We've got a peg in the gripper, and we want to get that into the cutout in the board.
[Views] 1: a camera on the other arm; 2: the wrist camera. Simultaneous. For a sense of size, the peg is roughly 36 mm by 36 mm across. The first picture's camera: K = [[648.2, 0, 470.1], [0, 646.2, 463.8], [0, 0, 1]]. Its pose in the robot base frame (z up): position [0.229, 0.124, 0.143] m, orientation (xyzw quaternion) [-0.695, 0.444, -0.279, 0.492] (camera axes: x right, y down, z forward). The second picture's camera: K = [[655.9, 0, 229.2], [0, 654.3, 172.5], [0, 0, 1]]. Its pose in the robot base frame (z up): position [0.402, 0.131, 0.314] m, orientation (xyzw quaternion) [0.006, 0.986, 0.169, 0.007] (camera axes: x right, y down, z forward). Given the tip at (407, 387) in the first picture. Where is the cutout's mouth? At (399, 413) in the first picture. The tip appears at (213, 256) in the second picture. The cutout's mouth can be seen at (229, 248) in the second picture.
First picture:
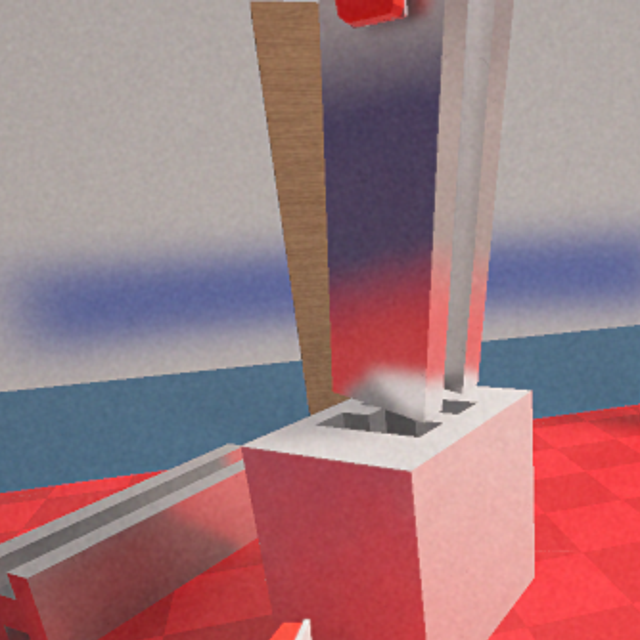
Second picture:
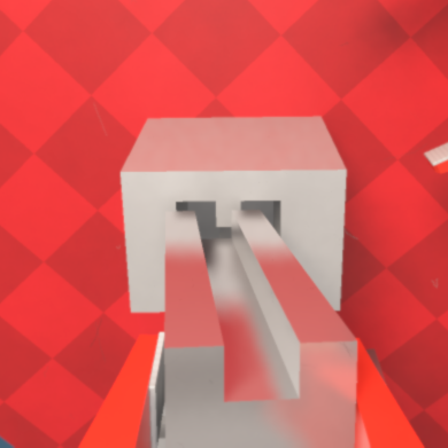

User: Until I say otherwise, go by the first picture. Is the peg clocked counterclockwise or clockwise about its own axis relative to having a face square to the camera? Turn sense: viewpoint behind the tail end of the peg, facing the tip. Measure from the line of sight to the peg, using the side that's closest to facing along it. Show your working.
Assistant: Across its tip, its midline runs from (364, 374) to (452, 402)
Square to the camera, that would run from (354, 385) to (459, 390)
So it's rolled about 32° clockwise
So: clockwise

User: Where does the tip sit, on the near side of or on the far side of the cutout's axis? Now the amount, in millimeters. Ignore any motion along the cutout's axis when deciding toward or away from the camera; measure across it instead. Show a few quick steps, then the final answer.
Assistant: The first picture: tip at (407, 387), cutout at (399, 413)
The second picture: tip at (213, 256), cutout at (229, 248)
Let g be the gap along the axis, d the offset away from the first picture's camera, and s the offset to the right in the first picture
s ≈ 3.6 mm
In the first picture it looks 8.5 mm out along the axis: 0.96 g + 0.28 d = 8.5
In the second picture it looks -6.0 mm across the axis (right is positive): -0.81 d - 0.59 s = -6.0
Solving: g = 7.5 mm, d = 4.8 mm
So: far side, 4.8 mm

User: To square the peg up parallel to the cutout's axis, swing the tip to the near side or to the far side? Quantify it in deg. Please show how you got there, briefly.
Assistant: If it were straight, the peg would be seen about 76° from end-on
It's seen about 64° from end-on
Its tail end leans 76 - 64 = 12° to the near side, so its tip points to the far side
So: near side, 12°

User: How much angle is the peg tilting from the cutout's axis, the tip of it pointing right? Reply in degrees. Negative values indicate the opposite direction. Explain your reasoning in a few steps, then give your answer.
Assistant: Tip at (407, 387)
50 mm back along its center line: (412, 239)
If it were straight, that would be at (393, 235)
The difference has a component of 17.1 px right
At about 3.22 px/mm, that's 17.1 / 3.22 = 5.3 mm
Its tail end leans asin(5.3 / 50) = 6° that way, so its tip points left
So: -6

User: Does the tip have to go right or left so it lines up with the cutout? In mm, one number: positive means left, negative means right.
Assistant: +3.6

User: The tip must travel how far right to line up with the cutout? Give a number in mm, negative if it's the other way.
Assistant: -3.6

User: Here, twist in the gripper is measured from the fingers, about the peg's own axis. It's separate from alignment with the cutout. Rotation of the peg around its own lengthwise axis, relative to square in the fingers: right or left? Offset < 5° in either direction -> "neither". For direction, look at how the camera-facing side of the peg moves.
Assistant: neither
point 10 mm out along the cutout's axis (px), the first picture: (396, 384)
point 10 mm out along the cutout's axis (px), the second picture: (228, 260)
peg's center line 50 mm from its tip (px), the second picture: (224, 298)
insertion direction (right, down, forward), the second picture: [0.01, -0.33, 0.94]
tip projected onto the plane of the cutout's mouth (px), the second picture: (213, 247)
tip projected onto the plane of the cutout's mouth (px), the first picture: (409, 408)
